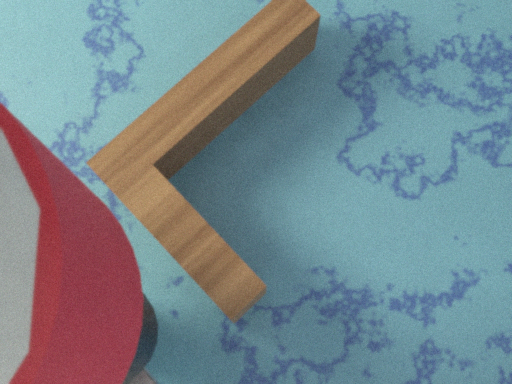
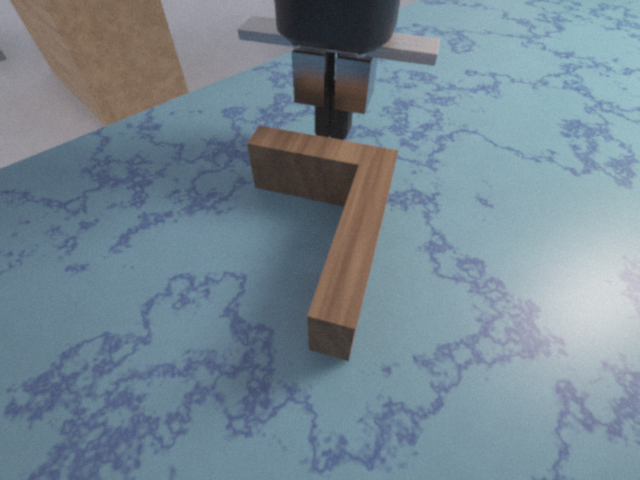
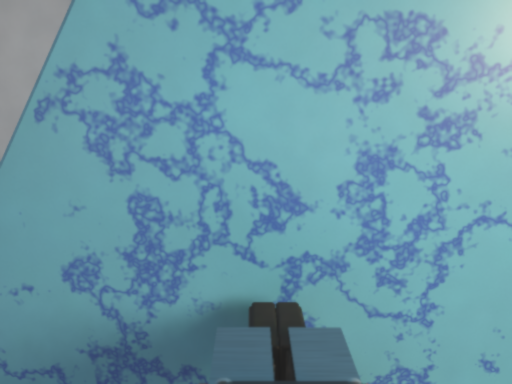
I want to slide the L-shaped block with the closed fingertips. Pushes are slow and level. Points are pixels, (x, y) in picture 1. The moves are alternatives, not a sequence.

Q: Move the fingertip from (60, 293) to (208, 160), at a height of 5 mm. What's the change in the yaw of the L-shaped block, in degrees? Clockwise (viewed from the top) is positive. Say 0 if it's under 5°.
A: 0

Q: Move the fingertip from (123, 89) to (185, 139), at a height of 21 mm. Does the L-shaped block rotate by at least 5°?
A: No.

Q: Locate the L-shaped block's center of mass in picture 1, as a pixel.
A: (203, 153)

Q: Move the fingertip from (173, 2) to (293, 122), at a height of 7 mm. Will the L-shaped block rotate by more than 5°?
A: Yes

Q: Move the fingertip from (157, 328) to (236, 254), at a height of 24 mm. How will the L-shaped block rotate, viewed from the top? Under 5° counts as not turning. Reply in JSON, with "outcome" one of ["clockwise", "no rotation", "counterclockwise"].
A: {"outcome": "counterclockwise"}

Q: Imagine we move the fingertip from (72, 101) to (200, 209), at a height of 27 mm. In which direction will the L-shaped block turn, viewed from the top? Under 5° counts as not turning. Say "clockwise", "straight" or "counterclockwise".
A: counterclockwise
